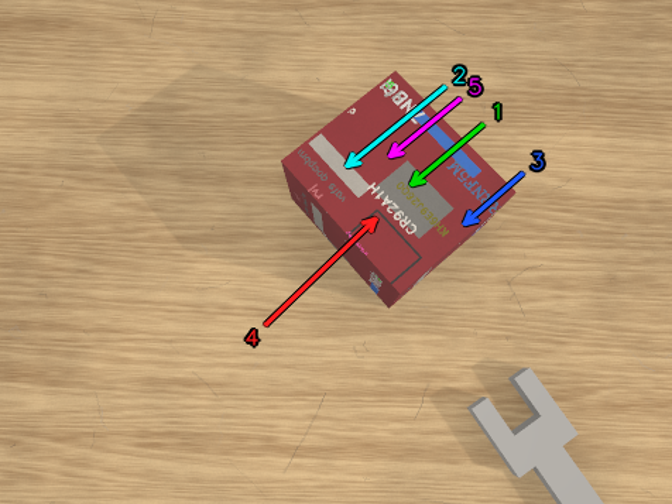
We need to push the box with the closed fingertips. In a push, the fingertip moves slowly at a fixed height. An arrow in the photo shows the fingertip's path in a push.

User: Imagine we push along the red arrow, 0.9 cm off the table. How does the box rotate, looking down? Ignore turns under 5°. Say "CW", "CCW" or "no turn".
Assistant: no turn
